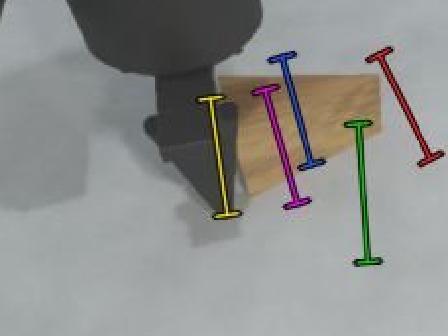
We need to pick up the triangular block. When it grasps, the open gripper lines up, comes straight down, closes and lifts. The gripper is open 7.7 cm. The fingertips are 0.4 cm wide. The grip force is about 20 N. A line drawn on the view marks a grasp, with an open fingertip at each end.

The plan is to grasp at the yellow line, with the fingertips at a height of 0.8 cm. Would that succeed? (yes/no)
no
